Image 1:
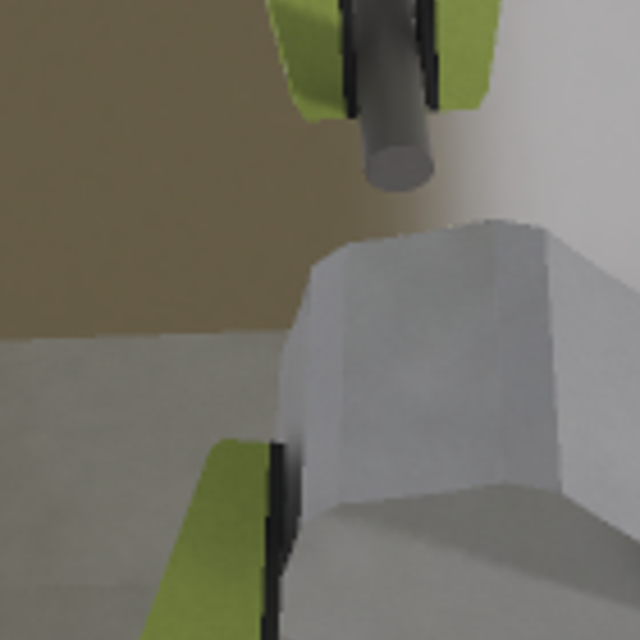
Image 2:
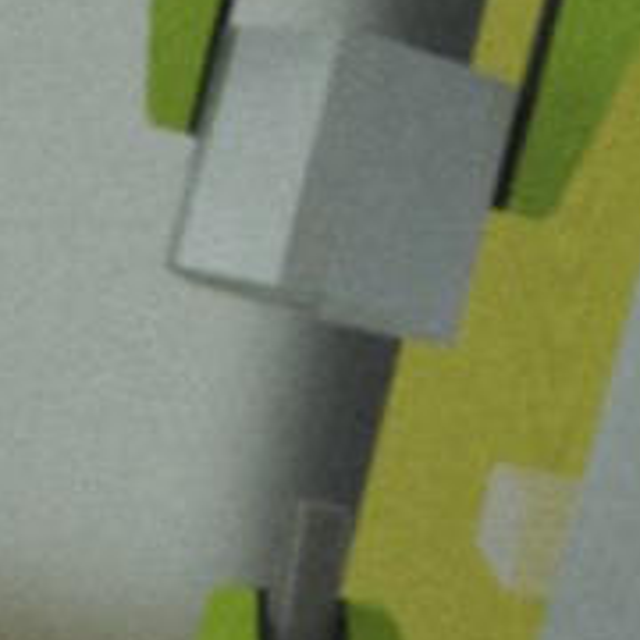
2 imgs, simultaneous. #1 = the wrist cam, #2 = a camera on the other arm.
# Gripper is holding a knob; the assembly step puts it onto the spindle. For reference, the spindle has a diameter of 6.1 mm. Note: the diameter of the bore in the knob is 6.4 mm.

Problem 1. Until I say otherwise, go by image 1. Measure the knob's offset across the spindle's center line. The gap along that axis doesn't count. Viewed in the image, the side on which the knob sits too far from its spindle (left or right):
Right
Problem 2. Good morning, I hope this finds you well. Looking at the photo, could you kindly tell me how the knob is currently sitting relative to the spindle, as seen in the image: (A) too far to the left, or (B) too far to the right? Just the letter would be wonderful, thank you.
B
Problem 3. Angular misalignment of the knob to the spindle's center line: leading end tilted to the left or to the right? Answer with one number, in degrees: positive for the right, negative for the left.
5
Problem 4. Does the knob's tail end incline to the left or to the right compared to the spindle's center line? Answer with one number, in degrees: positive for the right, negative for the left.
-5
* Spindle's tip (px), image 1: (399, 169)
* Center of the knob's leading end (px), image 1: (465, 338)
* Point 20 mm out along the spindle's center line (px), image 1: (420, 355)
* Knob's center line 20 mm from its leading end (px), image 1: (470, 557)
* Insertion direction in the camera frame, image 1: [-0.01, -0.69, 0.72]
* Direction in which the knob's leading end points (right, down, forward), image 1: [0.08, -0.69, 0.72]
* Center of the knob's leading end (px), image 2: (310, 308)
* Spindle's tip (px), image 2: (319, 505)
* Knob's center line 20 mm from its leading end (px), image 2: (361, 107)
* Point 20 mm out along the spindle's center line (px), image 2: (352, 297)
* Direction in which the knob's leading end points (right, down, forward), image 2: [-0.25, 0.97, -0.06]
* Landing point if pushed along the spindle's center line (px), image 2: (280, 498)
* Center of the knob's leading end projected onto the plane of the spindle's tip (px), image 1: (442, 169)
